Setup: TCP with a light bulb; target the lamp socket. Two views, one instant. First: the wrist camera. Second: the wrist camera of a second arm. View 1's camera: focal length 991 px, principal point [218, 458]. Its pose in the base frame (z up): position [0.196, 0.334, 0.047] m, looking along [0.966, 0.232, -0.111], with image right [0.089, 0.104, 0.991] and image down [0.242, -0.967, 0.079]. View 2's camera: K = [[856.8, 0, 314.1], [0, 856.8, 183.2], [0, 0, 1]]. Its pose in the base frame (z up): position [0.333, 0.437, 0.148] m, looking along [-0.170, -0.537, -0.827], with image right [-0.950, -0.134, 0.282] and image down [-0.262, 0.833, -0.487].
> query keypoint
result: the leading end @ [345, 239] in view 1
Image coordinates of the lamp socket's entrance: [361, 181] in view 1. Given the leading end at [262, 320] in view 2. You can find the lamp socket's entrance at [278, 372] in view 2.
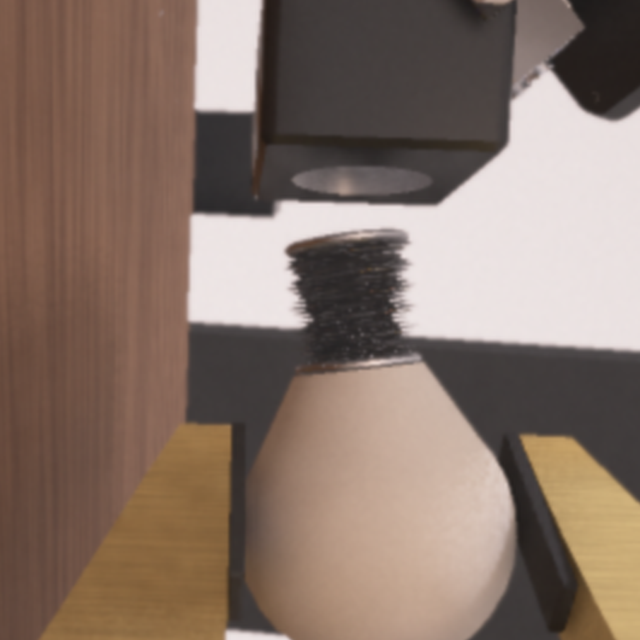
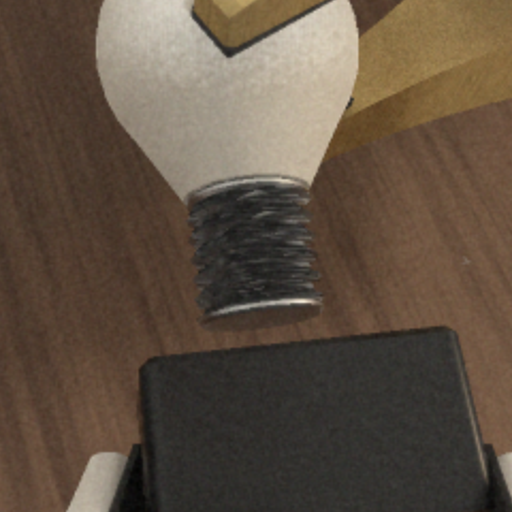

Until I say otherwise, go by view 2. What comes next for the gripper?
Tilt the light bulb's back end 8.1° away from the viewer, pivoting on its leading end. Shift the light bulb 0.0011 m to the right and 0.0015 m toward the viewer. Then slide it straight in.
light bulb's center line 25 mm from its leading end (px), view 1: [363, 429]
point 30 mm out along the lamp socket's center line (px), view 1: [351, 414]
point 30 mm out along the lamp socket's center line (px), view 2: [247, 159]
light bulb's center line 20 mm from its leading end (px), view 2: [244, 174]
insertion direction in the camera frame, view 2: [0.16, 0.89, -0.43]
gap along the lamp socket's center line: 0.0073 m
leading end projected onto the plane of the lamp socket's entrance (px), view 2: [270, 376]
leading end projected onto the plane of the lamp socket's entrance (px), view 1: [348, 182]
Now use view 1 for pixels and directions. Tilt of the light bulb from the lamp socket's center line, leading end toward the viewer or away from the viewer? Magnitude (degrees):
1.4° toward
